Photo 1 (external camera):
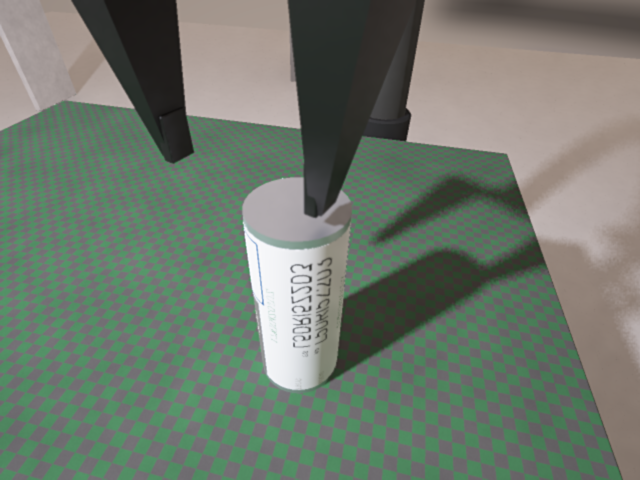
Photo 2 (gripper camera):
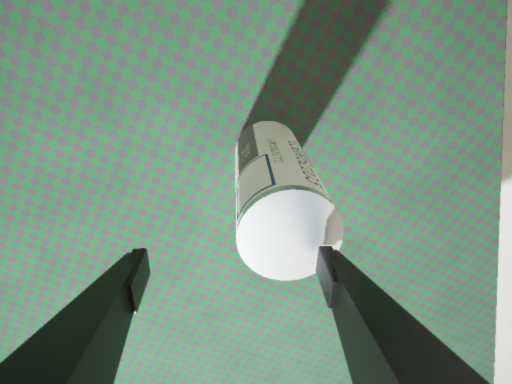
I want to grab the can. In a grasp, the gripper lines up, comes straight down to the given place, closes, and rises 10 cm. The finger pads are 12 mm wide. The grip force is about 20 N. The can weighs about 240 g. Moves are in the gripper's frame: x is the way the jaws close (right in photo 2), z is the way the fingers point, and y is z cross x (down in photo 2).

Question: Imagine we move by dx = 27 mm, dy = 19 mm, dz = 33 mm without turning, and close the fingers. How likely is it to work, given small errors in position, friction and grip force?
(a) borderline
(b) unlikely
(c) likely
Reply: b

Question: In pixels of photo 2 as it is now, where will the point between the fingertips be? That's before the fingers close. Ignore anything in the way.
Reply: (279, 251)

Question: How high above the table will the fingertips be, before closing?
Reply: 109 mm
